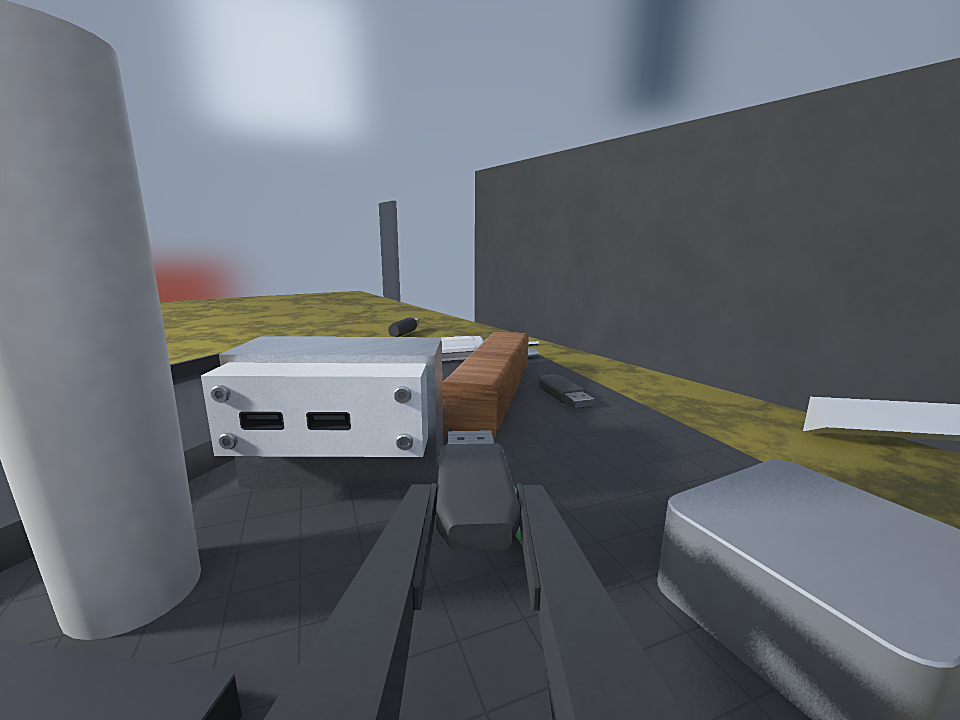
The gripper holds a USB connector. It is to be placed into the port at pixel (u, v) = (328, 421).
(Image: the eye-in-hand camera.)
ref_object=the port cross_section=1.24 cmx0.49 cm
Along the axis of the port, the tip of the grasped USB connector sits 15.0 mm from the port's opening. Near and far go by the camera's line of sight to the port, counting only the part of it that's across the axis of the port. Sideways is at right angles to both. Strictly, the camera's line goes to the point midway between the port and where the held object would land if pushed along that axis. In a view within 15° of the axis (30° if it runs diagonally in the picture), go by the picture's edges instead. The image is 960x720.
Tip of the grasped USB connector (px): [469, 438]
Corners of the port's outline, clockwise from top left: [307, 413], [348, 413], [349, 428], [309, 428]
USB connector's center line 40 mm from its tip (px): [478, 518]
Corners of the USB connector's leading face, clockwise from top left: [448, 430], [491, 430], [491, 445], [448, 446]
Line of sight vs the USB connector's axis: 22°
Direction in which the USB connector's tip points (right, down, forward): [-0.06, -0.20, 0.98]
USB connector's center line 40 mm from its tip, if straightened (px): [465, 530]
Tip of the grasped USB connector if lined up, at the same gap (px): [310, 442]
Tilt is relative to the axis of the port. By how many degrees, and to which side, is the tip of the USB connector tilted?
2° to the left
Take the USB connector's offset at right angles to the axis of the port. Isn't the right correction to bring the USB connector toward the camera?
No
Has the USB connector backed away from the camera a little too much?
No
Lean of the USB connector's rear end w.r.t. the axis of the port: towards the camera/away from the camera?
Towards
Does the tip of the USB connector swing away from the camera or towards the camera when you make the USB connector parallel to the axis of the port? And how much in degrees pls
Towards, 5°
